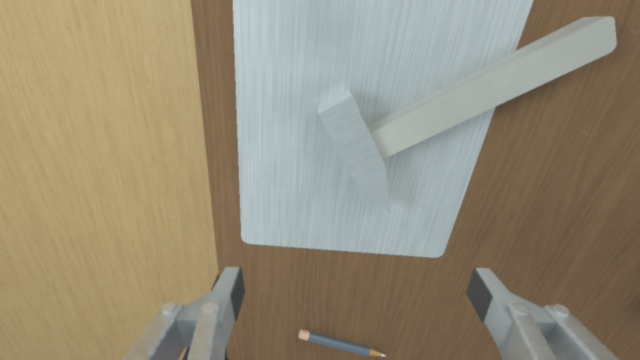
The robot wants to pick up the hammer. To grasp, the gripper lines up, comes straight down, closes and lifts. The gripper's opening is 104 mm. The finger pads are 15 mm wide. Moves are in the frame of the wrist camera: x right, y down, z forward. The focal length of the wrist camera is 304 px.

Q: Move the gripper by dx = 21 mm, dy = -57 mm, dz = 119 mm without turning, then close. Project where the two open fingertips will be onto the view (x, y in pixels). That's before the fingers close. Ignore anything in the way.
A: [303, 167] and [424, 167]

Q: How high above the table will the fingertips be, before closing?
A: 14 mm

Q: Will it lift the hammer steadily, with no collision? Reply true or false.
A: true

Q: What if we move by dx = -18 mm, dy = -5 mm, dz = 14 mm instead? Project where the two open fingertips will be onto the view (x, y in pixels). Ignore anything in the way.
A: [215, 260] and [420, 262]

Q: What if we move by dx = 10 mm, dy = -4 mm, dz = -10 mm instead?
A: [261, 279] and [506, 280]
